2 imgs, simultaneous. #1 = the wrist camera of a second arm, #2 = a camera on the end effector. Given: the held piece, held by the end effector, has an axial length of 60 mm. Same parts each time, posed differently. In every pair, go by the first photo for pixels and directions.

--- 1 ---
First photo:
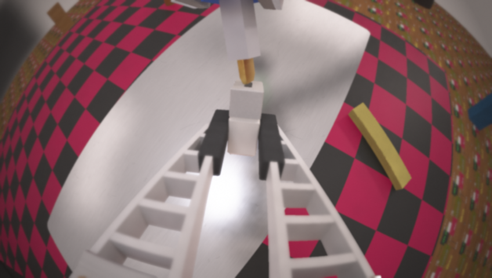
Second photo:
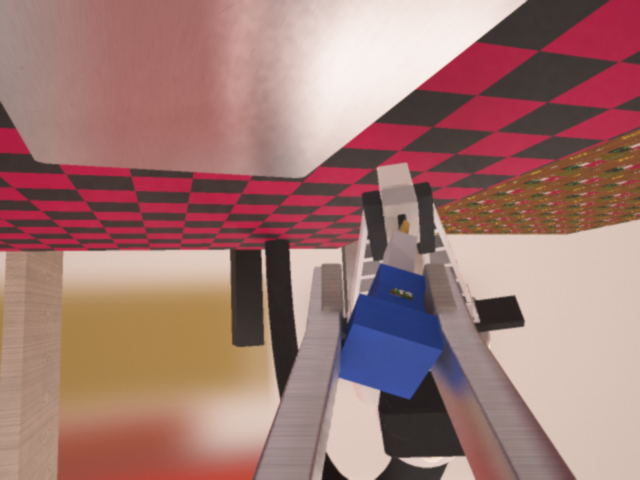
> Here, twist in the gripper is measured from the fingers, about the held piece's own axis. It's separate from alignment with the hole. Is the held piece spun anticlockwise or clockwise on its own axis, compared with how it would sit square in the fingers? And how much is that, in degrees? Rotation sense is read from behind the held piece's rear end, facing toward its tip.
11 degrees clockwise
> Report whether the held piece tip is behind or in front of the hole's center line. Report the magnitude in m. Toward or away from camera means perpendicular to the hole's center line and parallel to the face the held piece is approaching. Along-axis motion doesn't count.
0.0001 m in front
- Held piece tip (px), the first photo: (248, 82)

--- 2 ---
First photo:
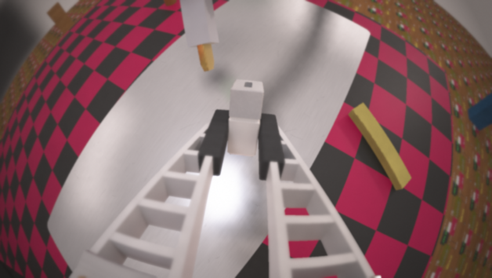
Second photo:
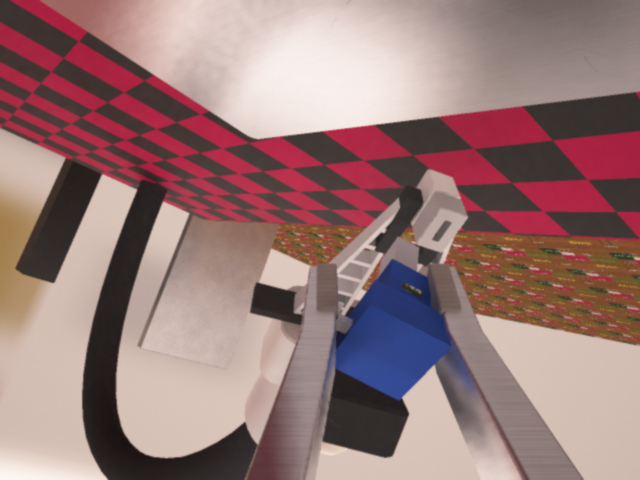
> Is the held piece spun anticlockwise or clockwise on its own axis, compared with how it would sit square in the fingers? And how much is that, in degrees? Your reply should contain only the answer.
25 degrees clockwise
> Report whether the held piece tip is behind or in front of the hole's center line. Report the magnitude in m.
0.0033 m in front
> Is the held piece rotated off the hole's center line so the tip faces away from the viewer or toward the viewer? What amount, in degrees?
3 degrees toward
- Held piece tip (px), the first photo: (209, 70)

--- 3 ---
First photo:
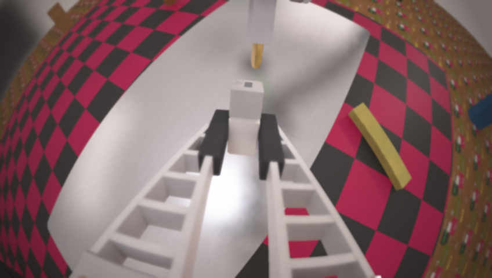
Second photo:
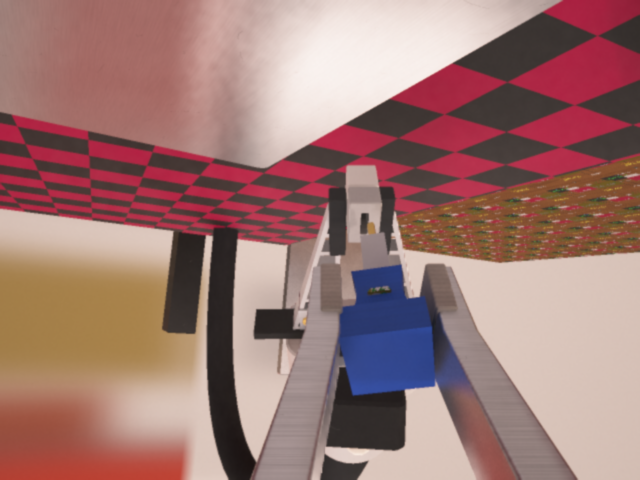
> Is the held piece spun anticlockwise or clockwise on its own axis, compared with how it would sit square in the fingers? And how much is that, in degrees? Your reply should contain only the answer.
11 degrees anticlockwise
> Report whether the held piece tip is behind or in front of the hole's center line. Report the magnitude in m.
0.0027 m behind
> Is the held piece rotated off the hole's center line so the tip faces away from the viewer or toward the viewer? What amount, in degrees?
0 degrees
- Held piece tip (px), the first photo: (255, 67)

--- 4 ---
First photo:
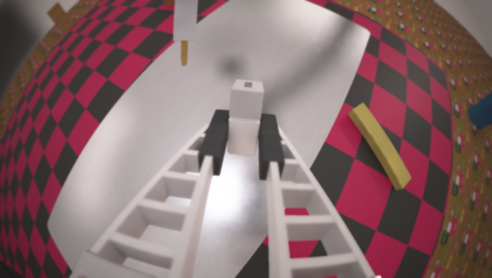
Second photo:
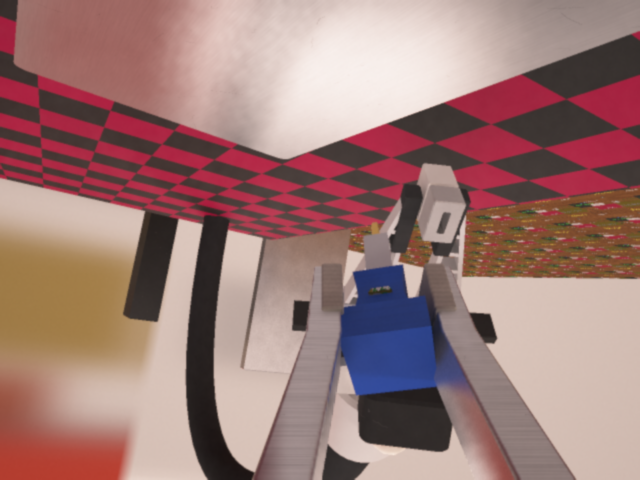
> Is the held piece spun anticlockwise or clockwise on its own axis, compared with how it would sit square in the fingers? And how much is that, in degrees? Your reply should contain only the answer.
13 degrees anticlockwise
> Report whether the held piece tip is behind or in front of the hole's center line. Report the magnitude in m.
0.0043 m behind
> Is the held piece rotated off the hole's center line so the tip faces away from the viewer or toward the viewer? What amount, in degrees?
0 degrees
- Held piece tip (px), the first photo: (184, 64)

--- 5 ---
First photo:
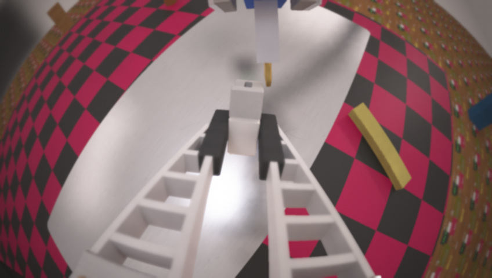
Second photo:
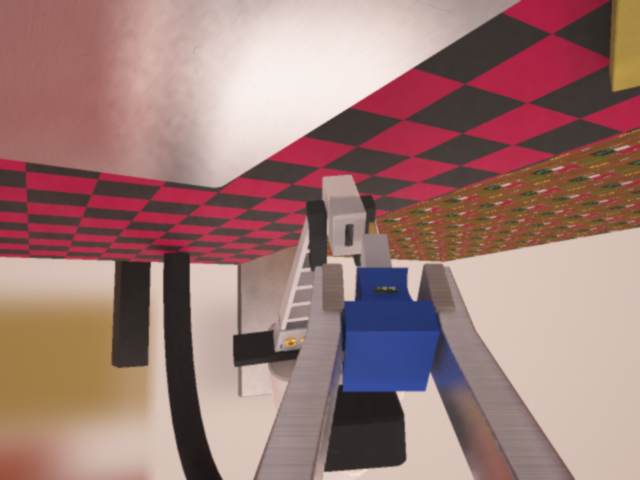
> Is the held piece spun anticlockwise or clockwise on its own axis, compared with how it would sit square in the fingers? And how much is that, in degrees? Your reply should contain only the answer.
0 degrees
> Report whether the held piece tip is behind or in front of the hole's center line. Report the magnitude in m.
0.0024 m behind
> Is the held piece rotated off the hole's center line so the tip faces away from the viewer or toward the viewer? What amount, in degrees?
2 degrees away
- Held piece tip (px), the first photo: (267, 84)
